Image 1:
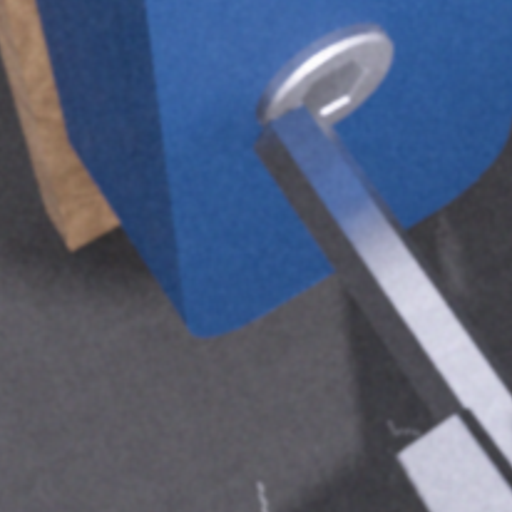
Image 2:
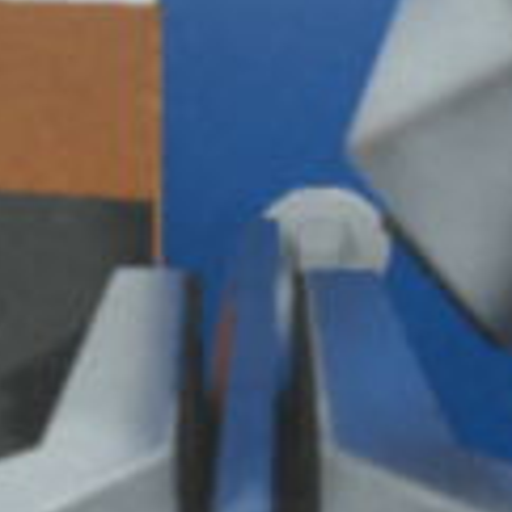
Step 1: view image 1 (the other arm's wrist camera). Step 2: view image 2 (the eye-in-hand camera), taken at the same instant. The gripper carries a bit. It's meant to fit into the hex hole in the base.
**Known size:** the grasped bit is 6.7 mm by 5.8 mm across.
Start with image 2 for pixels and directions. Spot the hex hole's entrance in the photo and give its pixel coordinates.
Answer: (321, 253)
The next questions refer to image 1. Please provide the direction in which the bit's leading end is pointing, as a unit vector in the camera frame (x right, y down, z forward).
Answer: [-0.54, -0.72, 0.44]
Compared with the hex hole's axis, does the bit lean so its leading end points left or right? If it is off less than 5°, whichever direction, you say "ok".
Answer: ok
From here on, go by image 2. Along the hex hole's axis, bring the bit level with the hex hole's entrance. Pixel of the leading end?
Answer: (262, 240)
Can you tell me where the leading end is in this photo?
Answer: (262, 245)
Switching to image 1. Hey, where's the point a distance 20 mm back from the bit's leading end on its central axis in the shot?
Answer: (417, 317)
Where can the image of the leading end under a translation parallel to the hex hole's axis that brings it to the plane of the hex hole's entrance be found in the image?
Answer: (276, 114)
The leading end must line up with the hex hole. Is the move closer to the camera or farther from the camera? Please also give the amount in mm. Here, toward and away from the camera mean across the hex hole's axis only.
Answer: 3.0 mm farther
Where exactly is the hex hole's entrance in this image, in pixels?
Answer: (331, 91)
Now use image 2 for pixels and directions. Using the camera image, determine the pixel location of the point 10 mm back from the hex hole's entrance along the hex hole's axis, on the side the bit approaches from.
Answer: (325, 297)
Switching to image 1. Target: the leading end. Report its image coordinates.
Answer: (284, 126)
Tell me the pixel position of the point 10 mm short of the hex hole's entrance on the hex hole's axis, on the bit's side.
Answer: (397, 178)
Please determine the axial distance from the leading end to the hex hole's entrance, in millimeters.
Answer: 1.3
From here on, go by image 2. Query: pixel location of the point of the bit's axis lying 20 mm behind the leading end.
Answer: (256, 339)
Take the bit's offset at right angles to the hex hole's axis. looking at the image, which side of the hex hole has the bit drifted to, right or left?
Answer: left
